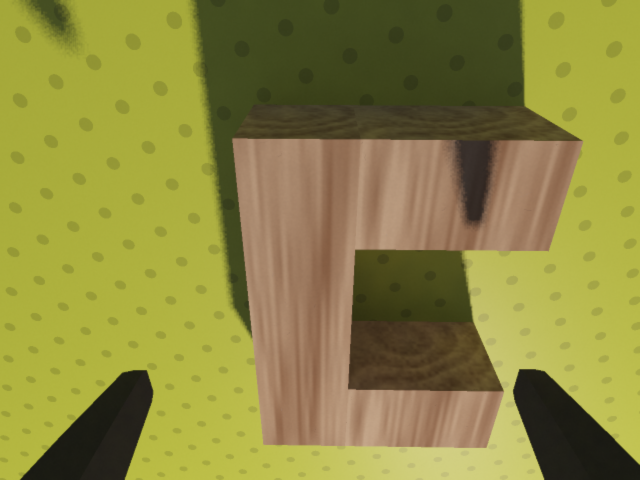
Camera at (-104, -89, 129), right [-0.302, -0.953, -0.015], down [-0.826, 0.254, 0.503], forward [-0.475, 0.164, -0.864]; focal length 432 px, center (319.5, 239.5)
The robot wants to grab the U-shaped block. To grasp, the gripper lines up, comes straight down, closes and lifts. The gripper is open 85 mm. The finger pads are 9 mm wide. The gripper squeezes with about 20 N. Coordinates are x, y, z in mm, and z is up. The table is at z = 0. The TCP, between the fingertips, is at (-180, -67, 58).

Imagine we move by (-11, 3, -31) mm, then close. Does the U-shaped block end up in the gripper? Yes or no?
Yes

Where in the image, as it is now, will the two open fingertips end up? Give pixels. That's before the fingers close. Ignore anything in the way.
(196, 328) and (471, 326)

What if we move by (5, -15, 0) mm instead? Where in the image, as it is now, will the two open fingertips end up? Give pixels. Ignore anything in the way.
(196, 351) and (581, 350)
